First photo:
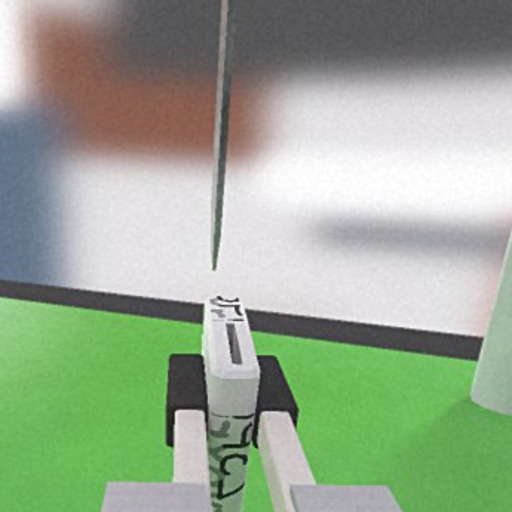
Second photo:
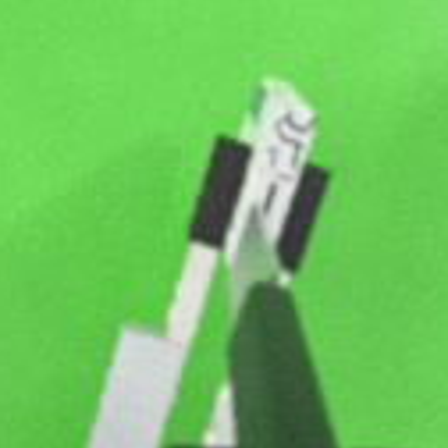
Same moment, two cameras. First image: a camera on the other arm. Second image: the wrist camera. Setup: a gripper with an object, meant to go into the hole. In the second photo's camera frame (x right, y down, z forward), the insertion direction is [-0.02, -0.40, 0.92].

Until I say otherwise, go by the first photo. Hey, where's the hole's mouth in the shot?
(233, 342)
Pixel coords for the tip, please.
(213, 259)
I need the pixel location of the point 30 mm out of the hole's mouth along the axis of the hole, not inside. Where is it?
(245, 210)
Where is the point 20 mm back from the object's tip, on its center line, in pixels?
(219, 157)
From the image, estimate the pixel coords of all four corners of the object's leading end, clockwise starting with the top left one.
(210, 249), (213, 250), (215, 270), (212, 270)
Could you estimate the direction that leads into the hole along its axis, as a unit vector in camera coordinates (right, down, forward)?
[-0.03, 0.85, 0.52]
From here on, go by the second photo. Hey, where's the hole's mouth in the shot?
(261, 221)
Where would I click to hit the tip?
(242, 232)
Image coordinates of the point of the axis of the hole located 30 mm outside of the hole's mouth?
(270, 250)
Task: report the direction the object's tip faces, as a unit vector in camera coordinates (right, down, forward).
[-0.01, -0.41, 0.91]
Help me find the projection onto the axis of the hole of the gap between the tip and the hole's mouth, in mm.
19.7
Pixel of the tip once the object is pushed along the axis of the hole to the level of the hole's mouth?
(238, 214)
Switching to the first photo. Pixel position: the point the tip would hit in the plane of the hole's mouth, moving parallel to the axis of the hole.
(208, 341)
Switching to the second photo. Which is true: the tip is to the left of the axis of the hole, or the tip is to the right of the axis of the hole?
Left
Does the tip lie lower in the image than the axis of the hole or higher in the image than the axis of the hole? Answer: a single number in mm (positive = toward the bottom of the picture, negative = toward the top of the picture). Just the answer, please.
-1.8
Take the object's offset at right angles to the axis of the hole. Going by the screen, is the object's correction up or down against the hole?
The correction is down on the screen.
